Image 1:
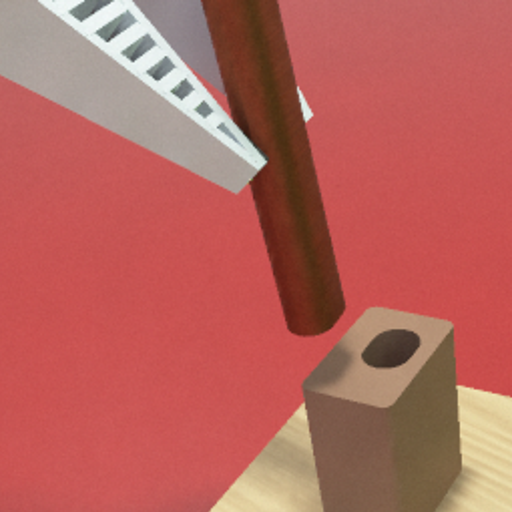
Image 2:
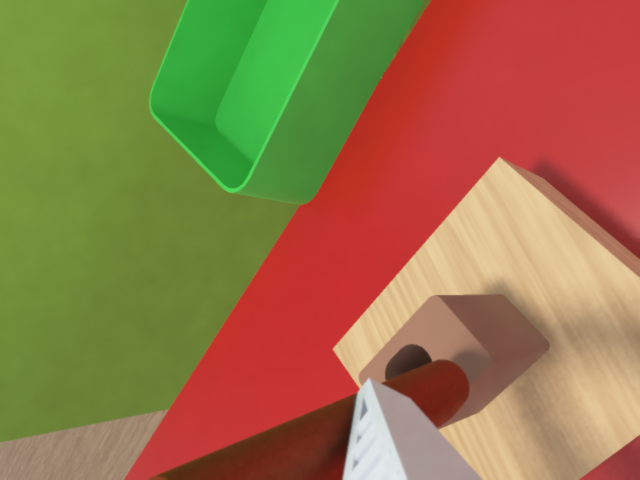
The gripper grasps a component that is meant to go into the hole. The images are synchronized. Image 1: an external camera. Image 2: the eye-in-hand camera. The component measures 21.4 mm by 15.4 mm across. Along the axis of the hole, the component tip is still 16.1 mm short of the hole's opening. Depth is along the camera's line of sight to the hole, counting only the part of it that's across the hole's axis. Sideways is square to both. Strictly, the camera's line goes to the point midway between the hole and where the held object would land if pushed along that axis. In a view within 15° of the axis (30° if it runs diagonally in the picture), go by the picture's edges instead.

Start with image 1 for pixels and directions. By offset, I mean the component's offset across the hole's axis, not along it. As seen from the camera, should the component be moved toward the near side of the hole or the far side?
far
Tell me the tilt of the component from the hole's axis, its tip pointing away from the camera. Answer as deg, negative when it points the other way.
-3
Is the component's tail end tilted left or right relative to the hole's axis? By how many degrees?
Left, 4°
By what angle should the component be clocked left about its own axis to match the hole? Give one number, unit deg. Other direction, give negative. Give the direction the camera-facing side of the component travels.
6
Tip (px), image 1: (317, 319)
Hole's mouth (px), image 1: (391, 348)
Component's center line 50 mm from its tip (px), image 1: (279, 160)
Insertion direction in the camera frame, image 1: [0.08, 0.75, 0.66]
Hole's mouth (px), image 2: (408, 371)
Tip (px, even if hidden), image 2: (441, 390)
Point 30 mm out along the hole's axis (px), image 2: (359, 382)
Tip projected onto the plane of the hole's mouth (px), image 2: (463, 383)
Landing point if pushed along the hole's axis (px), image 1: (324, 363)
